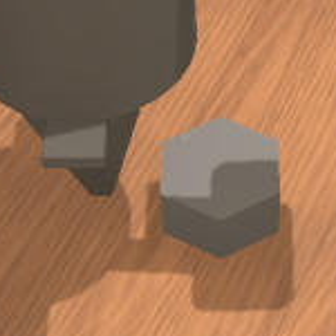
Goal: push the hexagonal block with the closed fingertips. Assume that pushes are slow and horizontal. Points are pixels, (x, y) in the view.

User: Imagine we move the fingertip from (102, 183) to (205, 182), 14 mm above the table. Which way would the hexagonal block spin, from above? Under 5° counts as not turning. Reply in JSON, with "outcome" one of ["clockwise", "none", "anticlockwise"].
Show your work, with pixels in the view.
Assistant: In the view, it goes mostly right.
The center of mass is at (220, 186). Projected to the push's height, it's at (220, 181).
The push's line passes through the center of mass.
Pushing right, through the center of mass, slides it with almost no turn.
Answer: {"outcome": "none"}
